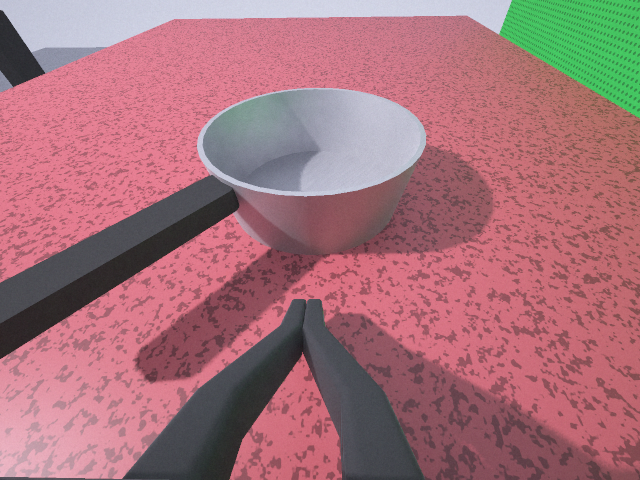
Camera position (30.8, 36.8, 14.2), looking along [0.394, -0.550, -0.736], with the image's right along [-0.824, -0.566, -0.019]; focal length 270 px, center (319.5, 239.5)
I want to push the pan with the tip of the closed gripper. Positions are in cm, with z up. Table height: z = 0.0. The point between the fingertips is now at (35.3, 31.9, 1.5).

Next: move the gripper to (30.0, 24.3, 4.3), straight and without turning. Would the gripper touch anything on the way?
No.

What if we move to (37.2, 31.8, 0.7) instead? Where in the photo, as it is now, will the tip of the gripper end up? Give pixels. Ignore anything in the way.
(281, 300)

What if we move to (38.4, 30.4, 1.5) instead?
(279, 267)
